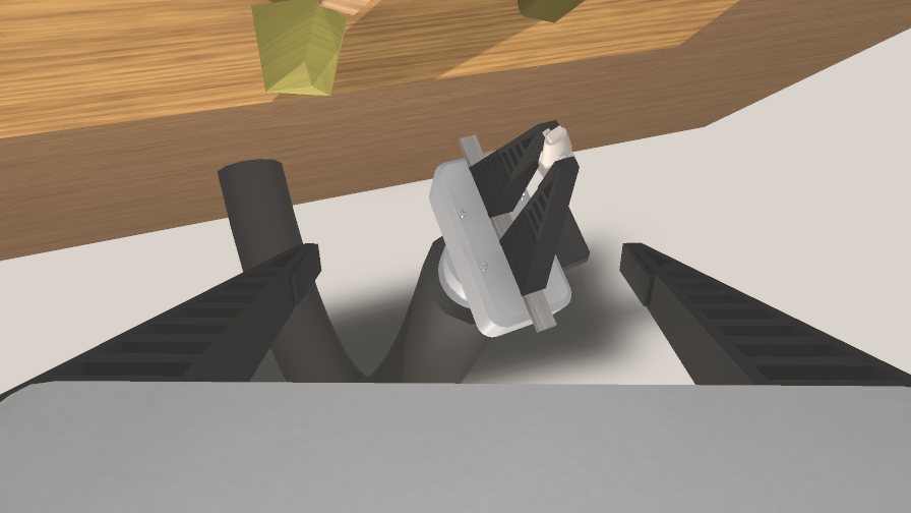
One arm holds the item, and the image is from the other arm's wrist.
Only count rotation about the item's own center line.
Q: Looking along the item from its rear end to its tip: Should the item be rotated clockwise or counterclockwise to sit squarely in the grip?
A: Counterclockwise
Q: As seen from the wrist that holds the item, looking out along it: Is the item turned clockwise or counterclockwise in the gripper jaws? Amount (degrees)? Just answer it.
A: Clockwise, 10 degrees
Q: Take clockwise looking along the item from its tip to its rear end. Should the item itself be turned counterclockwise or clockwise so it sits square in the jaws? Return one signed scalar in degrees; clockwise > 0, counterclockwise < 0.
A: 10
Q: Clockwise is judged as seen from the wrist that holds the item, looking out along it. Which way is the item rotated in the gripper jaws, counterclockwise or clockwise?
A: Clockwise
